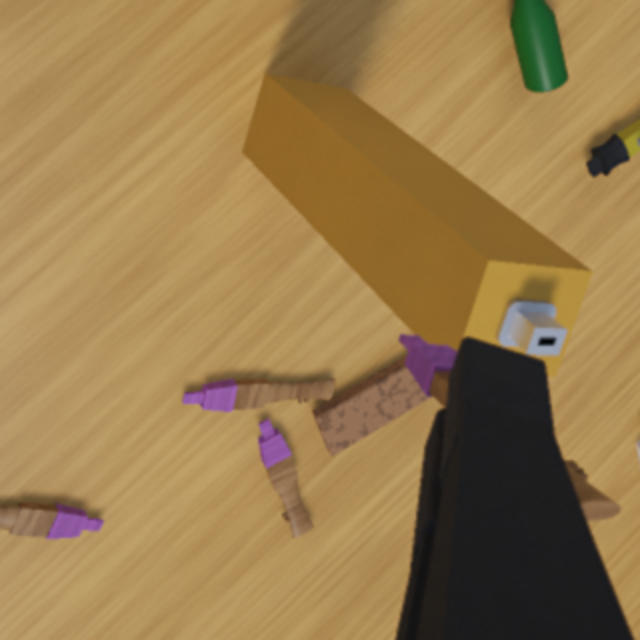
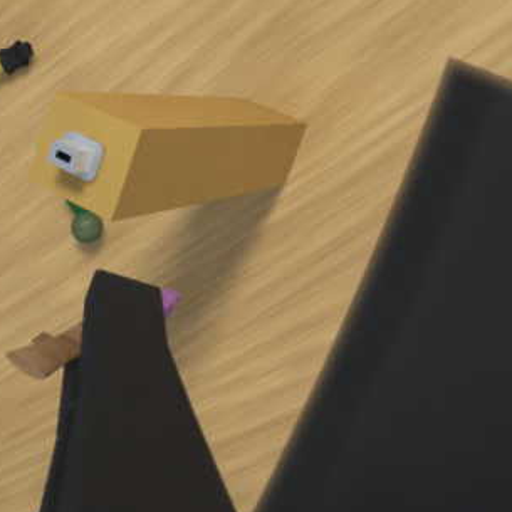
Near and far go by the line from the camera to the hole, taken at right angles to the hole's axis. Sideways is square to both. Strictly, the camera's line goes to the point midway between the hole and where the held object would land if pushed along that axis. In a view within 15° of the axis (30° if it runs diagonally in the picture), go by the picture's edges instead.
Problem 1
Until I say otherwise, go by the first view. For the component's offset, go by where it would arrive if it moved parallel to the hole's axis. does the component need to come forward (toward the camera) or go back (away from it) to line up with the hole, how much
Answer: back, 45 mm
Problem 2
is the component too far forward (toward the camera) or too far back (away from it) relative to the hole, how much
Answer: too far forward, 45 mm
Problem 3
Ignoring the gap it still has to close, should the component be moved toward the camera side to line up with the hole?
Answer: No
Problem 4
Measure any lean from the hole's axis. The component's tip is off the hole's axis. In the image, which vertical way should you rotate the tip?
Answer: Up
